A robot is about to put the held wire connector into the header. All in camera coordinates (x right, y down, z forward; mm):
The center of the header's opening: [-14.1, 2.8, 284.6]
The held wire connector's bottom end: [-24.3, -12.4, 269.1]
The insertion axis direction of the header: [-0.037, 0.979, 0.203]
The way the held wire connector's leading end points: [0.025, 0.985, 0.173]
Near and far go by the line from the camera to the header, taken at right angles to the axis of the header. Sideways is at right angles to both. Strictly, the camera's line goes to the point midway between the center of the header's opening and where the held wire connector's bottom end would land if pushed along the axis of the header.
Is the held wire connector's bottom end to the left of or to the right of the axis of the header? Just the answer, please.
Left
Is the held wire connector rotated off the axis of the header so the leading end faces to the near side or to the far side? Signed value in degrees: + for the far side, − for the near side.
-1.9
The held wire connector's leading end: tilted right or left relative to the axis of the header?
Right
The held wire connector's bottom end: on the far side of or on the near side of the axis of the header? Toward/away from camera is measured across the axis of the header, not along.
Near side
